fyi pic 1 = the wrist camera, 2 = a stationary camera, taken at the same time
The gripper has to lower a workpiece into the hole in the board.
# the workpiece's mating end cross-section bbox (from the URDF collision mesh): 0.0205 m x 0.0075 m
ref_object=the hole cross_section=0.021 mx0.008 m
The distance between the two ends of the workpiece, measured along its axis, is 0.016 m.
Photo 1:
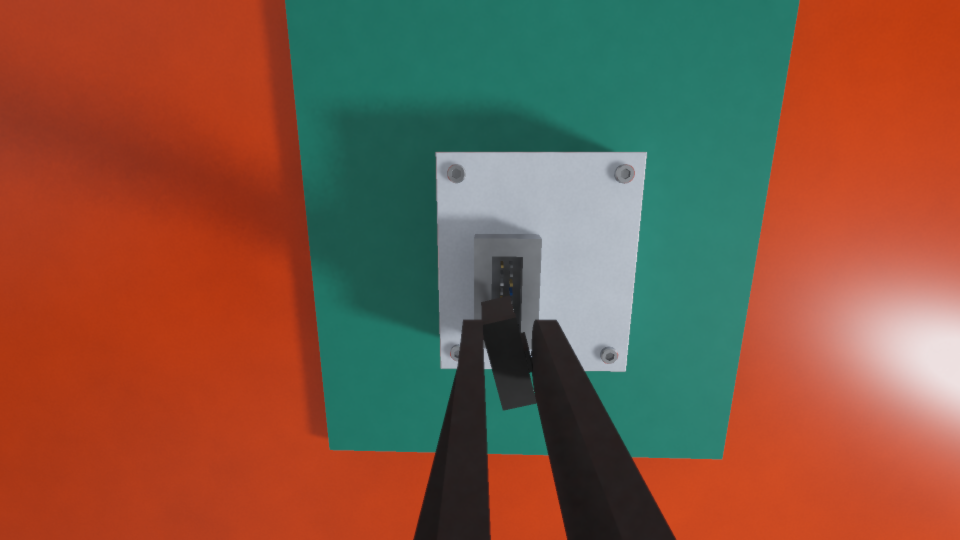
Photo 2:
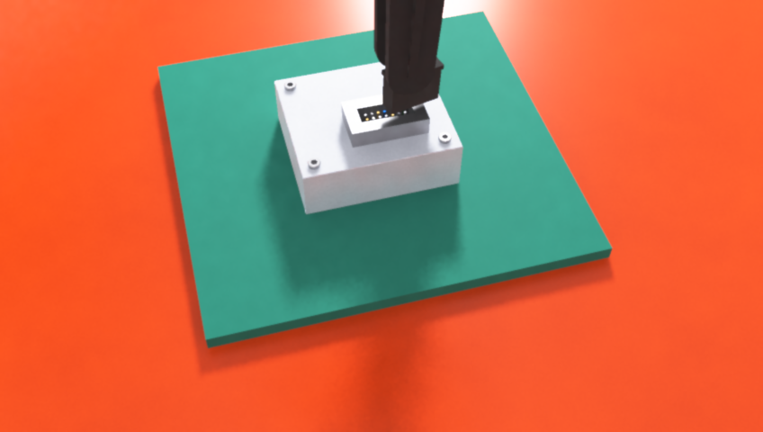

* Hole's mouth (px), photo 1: [506, 295]
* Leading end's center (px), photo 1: [504, 334]
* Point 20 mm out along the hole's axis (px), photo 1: [510, 323]
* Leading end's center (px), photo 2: [410, 101]
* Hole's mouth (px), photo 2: [385, 110]
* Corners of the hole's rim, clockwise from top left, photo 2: [356, 108], [408, 98], [414, 112], [361, 122]
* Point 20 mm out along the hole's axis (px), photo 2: [386, 70]
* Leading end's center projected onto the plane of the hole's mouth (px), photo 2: [409, 107]
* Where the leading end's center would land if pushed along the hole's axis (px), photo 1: [504, 329]
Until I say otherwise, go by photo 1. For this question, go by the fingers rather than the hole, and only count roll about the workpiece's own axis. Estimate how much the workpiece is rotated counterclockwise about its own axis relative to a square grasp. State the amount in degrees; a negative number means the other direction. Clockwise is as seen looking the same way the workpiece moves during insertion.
+14
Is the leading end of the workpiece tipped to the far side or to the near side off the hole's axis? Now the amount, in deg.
3 degrees to the near side
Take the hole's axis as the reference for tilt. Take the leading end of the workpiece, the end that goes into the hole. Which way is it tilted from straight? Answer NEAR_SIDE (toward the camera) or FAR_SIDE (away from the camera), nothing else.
NEAR_SIDE
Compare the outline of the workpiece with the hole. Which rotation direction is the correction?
Clockwise
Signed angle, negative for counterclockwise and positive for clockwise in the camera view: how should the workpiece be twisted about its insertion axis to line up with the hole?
14°
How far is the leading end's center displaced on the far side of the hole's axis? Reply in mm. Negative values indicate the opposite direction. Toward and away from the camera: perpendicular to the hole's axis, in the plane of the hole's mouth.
+9.4
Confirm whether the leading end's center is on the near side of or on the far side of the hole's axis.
Far side
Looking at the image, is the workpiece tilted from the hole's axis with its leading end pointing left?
Yes
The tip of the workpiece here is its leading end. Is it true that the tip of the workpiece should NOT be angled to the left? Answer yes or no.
yes
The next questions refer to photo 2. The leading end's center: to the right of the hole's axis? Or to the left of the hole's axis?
Right
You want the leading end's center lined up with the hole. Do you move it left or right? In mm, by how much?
9.3 mm left
